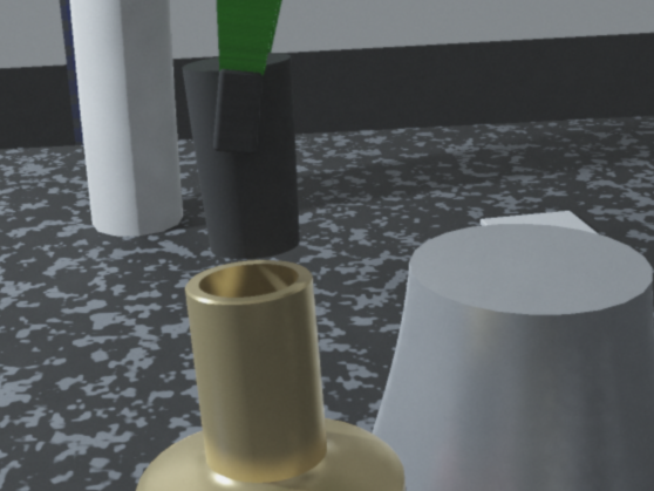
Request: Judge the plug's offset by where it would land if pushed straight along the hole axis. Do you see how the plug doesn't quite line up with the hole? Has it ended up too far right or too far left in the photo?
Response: It's ended up too far right.
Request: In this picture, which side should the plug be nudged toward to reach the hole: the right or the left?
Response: It should be nudged toward the left.
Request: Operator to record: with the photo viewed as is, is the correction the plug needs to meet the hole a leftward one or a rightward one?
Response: Leftward
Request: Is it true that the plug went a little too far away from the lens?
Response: Yes
